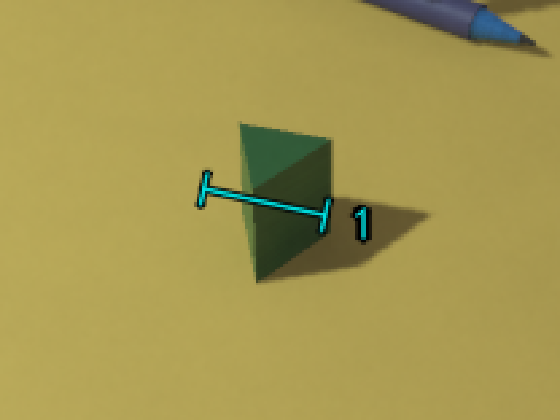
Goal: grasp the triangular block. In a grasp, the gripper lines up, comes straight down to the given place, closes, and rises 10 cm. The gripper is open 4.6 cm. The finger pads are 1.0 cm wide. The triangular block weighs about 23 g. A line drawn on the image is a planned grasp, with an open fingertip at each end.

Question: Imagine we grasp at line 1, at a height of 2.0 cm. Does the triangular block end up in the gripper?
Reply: Yes.
